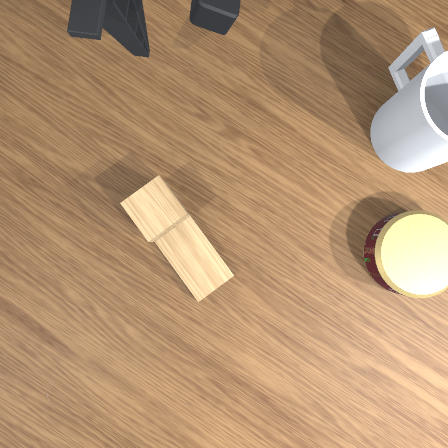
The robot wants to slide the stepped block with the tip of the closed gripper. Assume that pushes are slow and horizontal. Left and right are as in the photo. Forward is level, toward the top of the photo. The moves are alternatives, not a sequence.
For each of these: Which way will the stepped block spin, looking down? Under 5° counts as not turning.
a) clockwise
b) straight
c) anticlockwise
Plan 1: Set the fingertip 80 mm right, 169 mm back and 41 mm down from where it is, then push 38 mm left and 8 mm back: a
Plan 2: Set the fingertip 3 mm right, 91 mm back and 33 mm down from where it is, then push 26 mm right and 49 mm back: a
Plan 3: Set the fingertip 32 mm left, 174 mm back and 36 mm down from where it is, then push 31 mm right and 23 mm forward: a
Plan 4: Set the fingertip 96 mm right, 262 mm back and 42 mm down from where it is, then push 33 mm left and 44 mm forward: b
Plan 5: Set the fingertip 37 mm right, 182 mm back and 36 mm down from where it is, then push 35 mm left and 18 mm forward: a
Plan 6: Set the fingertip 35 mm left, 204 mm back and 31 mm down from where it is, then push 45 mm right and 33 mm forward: b
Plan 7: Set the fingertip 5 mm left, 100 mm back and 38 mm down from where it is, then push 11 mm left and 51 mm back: c
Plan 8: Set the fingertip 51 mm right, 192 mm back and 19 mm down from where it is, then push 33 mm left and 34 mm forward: b
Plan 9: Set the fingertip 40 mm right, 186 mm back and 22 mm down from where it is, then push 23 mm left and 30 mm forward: b
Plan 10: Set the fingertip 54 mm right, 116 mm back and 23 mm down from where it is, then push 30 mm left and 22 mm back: c
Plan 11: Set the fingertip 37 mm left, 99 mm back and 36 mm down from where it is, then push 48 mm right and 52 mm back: b
